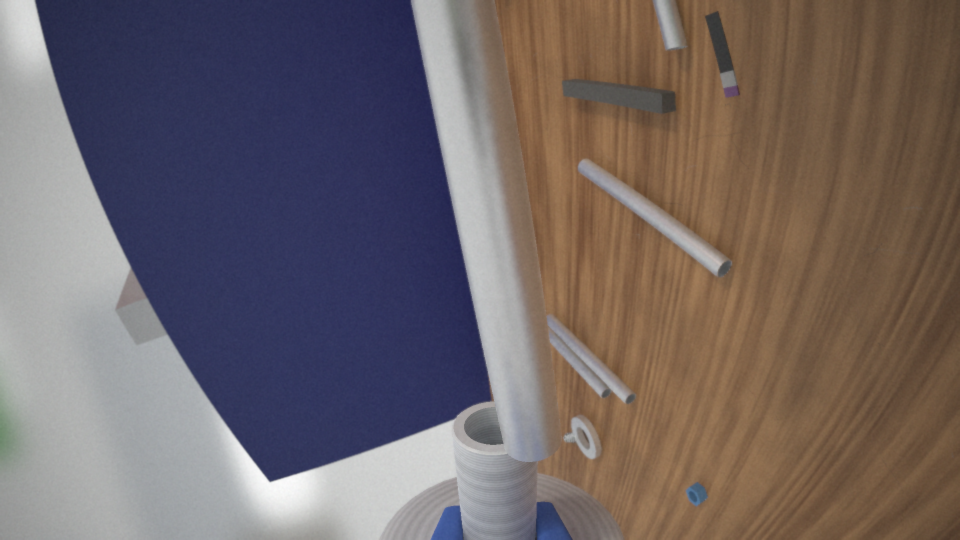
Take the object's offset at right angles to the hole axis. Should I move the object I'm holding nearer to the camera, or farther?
I should move it farther.
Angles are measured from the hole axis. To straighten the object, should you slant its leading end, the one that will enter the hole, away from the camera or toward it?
toward
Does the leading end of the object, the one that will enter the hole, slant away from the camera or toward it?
away
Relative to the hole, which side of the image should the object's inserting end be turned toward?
Left
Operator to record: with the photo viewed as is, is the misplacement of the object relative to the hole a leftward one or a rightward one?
Rightward
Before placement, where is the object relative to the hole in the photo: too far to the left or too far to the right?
It's too far to the right.
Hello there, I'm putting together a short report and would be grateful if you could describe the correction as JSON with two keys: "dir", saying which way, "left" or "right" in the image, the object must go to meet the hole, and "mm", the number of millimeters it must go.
{"dir": "left", "mm": 6.5}
